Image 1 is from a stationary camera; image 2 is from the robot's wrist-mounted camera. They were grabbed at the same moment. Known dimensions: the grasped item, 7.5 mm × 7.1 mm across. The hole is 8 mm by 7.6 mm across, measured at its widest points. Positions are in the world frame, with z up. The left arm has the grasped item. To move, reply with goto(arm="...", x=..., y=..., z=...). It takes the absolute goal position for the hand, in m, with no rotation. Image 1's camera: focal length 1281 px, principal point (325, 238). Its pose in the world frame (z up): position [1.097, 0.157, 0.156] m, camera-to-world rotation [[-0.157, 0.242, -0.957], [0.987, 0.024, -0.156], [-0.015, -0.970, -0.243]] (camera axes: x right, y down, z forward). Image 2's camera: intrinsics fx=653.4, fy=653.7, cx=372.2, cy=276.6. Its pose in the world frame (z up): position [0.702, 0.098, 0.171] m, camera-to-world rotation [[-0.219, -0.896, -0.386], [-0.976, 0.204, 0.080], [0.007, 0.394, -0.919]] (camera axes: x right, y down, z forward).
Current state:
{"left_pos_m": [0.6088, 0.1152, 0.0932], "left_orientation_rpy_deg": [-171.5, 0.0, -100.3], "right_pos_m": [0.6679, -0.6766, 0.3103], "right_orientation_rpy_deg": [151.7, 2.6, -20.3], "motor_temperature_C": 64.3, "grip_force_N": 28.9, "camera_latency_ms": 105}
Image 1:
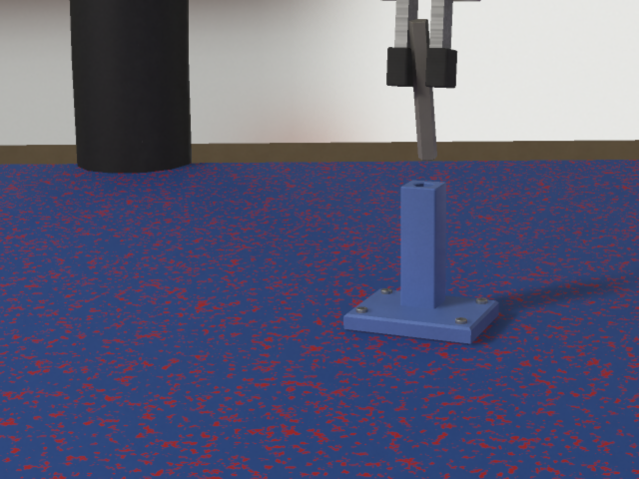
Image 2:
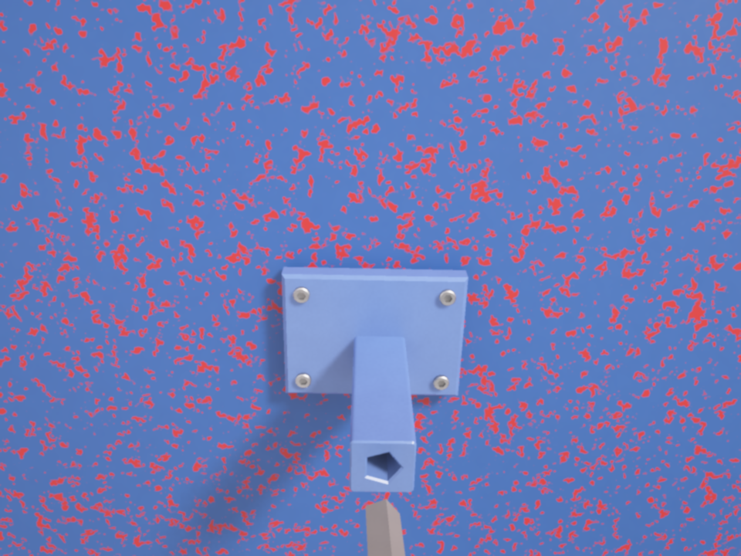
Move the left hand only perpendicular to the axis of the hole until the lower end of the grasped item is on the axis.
goto(arm="left", x=0.6126, y=0.1139, z=0.0932)

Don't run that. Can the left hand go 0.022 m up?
goto(arm="left", x=0.6088, y=0.1152, z=0.1152)

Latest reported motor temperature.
64.3 C
